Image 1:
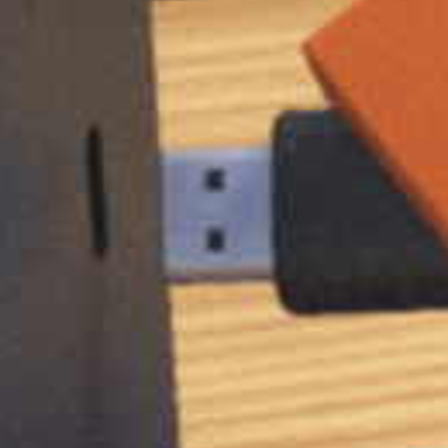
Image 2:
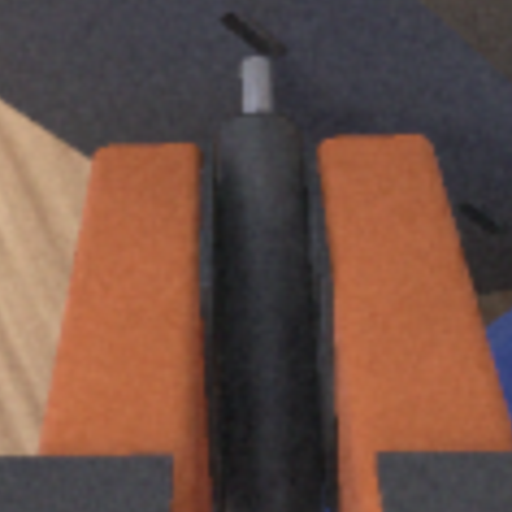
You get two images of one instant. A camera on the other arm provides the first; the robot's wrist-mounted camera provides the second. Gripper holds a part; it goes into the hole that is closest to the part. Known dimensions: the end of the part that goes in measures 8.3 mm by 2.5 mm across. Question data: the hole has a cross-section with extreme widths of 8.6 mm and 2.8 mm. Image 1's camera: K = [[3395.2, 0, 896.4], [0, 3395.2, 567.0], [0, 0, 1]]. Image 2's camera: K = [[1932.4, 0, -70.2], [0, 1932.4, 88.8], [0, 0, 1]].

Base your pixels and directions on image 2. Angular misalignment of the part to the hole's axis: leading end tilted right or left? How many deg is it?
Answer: Left, 5.3°
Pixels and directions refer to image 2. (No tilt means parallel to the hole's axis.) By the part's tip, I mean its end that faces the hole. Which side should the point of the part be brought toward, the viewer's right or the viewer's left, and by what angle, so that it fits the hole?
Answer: The viewer's right, 5.3°
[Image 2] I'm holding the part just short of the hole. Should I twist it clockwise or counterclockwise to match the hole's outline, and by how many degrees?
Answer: Counterclockwise, 31.7 degrees.
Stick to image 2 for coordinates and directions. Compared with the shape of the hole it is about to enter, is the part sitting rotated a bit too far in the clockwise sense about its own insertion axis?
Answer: Yes
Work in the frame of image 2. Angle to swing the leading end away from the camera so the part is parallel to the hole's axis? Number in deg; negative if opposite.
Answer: -7.1
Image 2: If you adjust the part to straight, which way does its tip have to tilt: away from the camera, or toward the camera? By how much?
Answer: Toward the camera, 7.1 degrees
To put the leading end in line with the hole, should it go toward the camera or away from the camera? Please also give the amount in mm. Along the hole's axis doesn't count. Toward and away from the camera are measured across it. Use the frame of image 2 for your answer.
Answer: Toward, 1 mm
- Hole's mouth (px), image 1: [96, 193]
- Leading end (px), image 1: [162, 217]
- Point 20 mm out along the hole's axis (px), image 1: [424, 211]
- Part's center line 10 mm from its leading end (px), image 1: [330, 211]
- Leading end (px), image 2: [256, 82]
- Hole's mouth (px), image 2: [254, 35]
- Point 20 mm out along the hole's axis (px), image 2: [239, 245]
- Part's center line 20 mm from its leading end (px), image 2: [265, 284]
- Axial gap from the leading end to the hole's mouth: 4 mm
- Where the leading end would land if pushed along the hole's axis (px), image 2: [259, 42]
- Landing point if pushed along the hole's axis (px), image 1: [96, 214]
